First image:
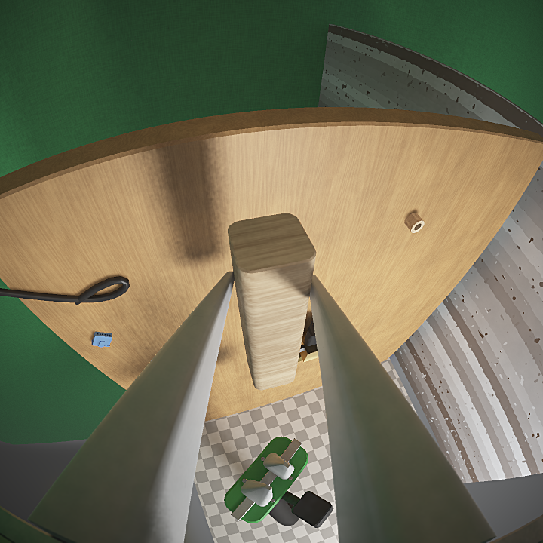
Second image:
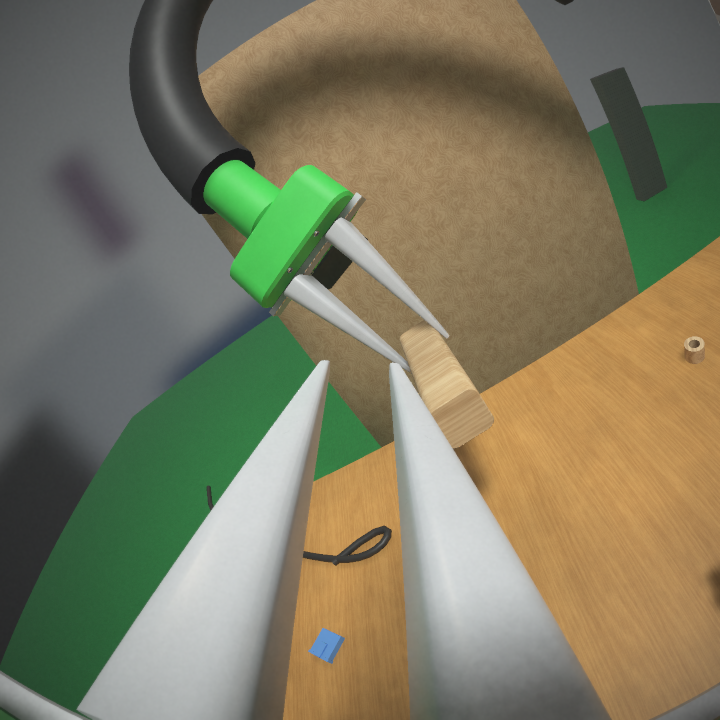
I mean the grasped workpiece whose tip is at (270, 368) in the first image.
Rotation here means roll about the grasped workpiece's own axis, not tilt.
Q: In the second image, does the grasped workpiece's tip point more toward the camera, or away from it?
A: Toward

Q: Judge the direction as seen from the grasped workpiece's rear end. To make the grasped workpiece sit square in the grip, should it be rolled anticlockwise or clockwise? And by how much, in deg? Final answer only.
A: 17 degrees clockwise

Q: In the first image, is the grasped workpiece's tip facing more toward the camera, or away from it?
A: Away

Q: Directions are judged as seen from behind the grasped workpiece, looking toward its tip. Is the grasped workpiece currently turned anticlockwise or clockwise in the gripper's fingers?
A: Anticlockwise
